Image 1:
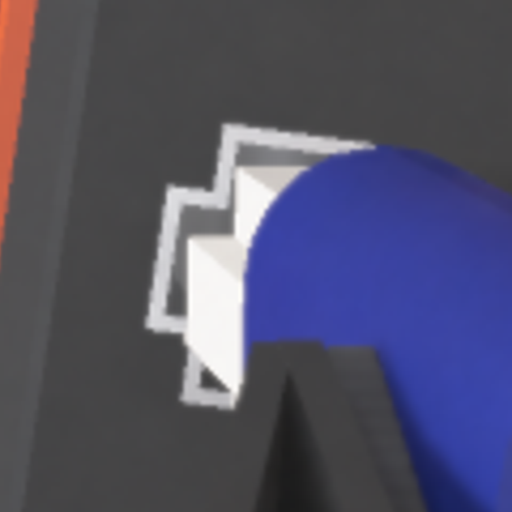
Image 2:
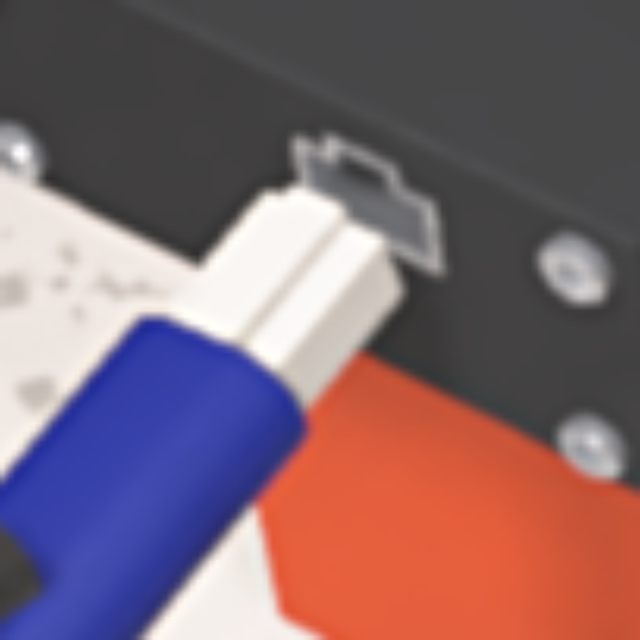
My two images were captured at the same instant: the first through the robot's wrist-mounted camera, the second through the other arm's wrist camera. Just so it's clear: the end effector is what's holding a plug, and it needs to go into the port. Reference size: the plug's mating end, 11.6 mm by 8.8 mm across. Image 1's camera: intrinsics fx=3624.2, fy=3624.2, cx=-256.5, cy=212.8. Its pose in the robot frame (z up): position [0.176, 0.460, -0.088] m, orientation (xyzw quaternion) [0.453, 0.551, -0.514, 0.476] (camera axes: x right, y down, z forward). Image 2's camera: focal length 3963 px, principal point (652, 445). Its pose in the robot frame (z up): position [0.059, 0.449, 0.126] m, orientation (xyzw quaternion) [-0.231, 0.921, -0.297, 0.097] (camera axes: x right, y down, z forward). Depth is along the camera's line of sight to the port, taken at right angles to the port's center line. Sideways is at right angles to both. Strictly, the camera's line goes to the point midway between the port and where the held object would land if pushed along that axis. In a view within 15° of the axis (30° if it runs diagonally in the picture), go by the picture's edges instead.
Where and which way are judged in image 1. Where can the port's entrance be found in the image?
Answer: (291, 275)

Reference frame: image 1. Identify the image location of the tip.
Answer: (303, 289)

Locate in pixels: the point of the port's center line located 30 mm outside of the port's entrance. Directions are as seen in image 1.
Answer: (403, 390)

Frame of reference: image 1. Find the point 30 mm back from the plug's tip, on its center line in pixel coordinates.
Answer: (462, 416)

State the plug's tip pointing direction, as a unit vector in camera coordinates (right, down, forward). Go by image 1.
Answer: [-0.05, -0.14, 0.99]

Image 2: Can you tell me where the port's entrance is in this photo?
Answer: (368, 205)

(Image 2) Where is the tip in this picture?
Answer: (336, 240)

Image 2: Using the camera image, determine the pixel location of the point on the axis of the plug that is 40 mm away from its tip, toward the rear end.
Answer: (27, 610)

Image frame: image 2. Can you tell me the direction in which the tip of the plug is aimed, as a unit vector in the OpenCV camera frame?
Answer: [0.55, -0.72, 0.43]

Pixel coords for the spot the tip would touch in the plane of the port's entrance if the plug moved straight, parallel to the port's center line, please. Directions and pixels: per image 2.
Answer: (368, 204)

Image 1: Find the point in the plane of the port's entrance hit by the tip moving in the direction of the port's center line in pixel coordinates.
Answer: (289, 274)

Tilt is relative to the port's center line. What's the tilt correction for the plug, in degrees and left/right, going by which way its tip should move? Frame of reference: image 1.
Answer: 3° right

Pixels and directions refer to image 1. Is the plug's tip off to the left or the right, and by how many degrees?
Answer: The left, 3°

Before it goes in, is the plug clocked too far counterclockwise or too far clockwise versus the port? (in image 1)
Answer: counterclockwise

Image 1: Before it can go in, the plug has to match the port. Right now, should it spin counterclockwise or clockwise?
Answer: clockwise

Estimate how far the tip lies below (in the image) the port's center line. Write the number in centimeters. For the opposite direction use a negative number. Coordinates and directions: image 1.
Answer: 0.0

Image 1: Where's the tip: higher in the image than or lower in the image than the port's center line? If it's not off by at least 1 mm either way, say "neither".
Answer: neither

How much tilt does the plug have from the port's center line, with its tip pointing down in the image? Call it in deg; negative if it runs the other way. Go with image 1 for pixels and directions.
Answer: 0
